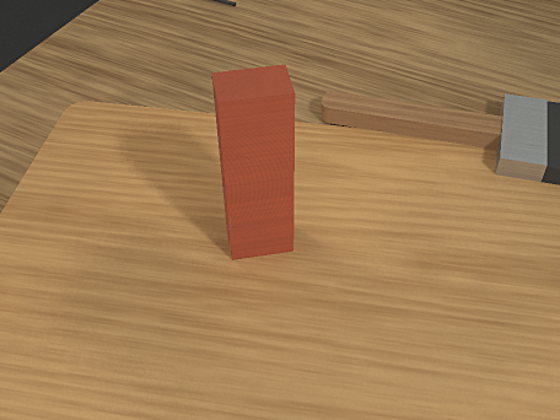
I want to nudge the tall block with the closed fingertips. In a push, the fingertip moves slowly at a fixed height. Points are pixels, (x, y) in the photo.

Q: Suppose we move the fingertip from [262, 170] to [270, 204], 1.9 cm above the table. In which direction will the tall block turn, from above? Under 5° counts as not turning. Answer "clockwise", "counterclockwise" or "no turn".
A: clockwise

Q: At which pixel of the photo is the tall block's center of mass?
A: [256, 170]

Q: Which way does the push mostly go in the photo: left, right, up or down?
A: down
